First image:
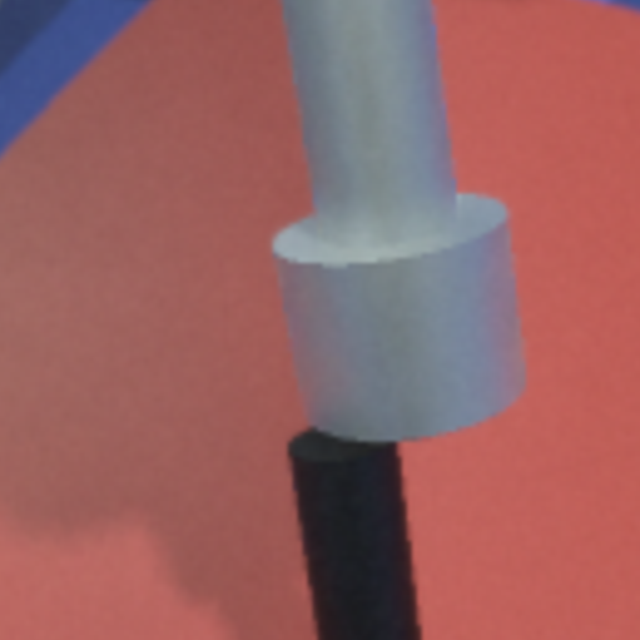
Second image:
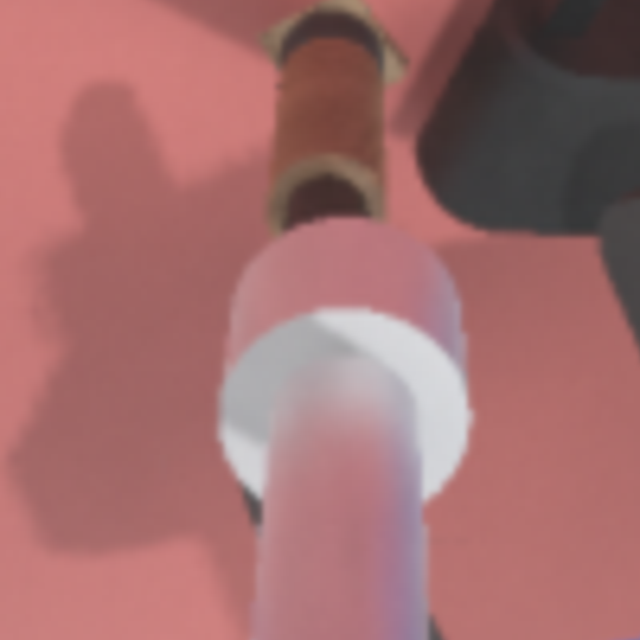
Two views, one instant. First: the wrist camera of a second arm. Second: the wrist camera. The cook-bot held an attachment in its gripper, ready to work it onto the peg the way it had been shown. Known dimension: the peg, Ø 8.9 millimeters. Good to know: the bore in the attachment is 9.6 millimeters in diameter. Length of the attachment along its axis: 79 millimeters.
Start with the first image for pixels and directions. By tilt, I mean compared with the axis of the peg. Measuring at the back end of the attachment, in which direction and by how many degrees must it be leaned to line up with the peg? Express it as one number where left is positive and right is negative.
-2.5°

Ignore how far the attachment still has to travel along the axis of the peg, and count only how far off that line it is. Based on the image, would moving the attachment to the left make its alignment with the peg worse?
No

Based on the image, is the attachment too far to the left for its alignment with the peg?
No

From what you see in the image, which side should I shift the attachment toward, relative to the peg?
The left

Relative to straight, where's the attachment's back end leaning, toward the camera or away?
It's leaning toward the camera.

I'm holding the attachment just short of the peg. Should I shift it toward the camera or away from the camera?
I should shift it toward the camera.

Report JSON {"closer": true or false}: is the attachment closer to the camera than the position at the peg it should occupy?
{"closer": false}
